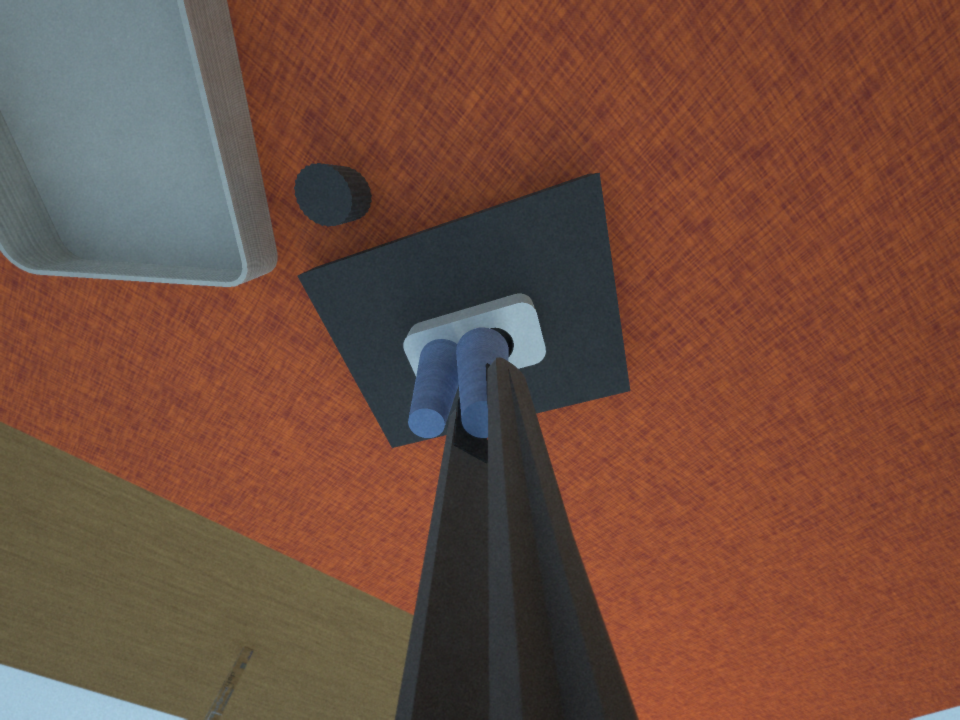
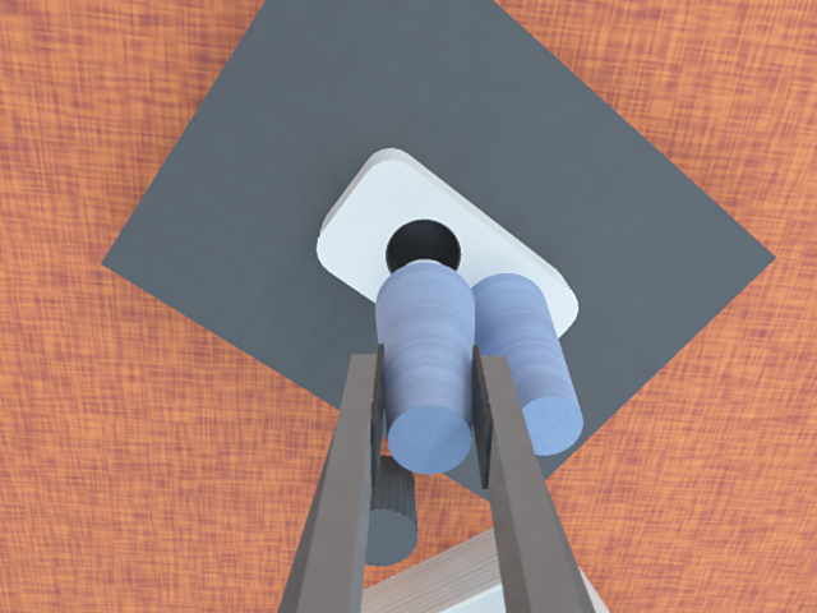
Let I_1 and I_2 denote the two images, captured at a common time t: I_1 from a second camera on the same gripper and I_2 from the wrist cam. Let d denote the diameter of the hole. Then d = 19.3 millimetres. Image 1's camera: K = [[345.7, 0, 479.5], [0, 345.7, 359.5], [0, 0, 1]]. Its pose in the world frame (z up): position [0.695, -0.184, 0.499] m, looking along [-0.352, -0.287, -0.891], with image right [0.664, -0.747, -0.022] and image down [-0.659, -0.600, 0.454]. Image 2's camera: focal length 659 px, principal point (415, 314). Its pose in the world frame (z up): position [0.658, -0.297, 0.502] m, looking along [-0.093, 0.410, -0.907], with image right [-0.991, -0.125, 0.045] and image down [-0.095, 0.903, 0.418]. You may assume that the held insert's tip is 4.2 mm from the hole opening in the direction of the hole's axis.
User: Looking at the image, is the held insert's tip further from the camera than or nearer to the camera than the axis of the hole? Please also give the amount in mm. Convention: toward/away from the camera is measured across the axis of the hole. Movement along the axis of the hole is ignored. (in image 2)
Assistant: further, 8 mm
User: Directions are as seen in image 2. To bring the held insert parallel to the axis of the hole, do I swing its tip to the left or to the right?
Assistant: left
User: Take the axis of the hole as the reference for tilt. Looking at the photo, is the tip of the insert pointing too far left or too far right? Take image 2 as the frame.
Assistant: It's pointing too far right.
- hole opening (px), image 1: (494, 345)
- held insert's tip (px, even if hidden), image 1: (482, 341)
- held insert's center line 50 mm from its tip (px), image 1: (483, 390)
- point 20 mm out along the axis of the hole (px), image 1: (495, 363)
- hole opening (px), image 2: (423, 255)
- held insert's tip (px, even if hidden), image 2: (424, 287)
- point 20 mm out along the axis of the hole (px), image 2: (427, 283)
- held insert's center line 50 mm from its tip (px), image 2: (427, 383)
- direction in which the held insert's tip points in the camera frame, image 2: [0.00, -0.42, 0.91]
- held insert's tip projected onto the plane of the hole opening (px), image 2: (423, 282)
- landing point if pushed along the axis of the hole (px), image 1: (482, 338)
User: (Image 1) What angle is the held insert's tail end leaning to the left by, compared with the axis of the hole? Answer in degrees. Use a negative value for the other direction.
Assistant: -1
